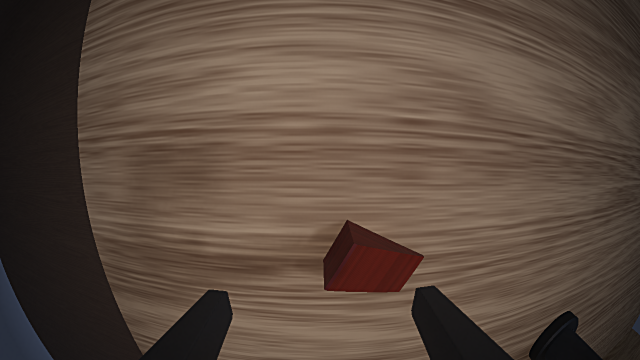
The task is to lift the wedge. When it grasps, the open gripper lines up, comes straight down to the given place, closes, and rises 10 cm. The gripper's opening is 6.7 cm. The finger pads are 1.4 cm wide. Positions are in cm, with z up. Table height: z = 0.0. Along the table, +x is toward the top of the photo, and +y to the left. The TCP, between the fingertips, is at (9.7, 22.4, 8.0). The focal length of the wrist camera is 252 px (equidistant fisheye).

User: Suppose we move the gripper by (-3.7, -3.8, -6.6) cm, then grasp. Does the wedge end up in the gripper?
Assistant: No

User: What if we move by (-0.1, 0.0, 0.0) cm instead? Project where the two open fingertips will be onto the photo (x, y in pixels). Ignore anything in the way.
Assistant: (230, 304) and (413, 301)

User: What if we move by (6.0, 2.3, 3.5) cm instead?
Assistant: (61, 150) and (398, 125)
